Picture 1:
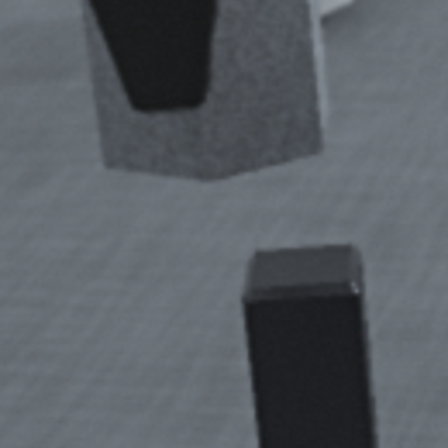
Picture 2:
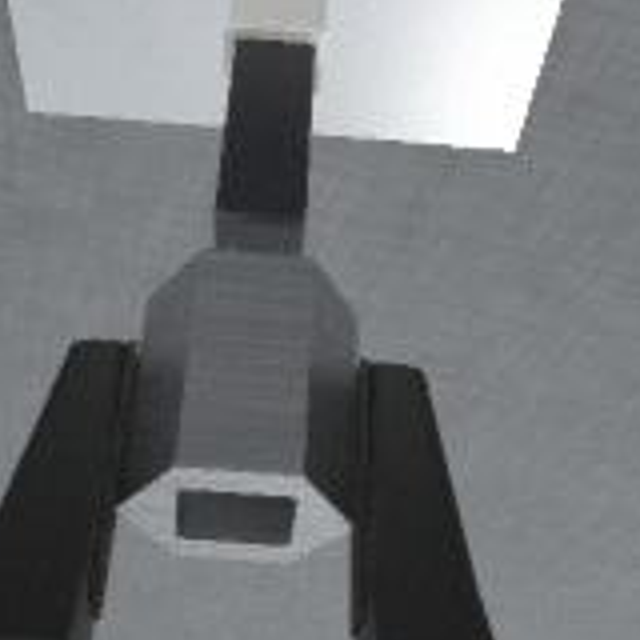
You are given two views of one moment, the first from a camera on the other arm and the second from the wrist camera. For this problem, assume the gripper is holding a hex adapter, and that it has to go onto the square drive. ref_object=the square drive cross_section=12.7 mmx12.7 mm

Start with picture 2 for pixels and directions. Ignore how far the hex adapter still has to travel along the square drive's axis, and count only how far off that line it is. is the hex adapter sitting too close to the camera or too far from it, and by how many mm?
too close to the camera, 7.4 mm
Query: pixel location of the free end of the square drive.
[258, 248]
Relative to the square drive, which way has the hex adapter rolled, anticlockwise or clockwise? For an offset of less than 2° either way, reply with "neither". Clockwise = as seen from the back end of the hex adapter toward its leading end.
neither
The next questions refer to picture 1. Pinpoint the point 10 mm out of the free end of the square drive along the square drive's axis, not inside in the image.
[292, 179]
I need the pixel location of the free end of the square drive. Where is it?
[301, 265]
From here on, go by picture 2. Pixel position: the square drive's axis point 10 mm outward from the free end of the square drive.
[253, 306]
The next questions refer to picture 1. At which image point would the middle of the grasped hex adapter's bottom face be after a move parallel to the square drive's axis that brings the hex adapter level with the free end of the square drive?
[234, 269]
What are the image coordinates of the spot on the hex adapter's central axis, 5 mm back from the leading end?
[213, 95]
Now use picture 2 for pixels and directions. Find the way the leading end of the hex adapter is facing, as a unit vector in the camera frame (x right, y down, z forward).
[0.04, -0.78, 0.63]
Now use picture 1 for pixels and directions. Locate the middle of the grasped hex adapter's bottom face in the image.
[219, 140]
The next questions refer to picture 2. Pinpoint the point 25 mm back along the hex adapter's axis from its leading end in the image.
[237, 489]
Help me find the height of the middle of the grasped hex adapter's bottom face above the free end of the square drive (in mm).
15.0 mm
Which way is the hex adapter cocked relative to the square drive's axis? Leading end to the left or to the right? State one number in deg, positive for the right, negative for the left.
0
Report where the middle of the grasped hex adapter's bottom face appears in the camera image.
[253, 306]
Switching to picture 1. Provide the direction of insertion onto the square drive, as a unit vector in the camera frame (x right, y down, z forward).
[0.10, 0.92, 0.38]
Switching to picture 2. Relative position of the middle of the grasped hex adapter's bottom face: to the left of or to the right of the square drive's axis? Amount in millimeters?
0.0 mm
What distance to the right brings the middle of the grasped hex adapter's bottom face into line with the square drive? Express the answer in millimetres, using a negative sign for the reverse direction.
0.0
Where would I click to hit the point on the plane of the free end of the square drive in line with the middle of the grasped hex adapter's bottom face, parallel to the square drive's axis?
[261, 214]
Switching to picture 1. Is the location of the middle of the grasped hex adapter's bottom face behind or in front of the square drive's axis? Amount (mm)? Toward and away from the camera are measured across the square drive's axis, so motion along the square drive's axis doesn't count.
Behind, 0.9 mm
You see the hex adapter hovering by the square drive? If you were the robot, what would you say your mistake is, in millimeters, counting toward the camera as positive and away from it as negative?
-0.9 mm
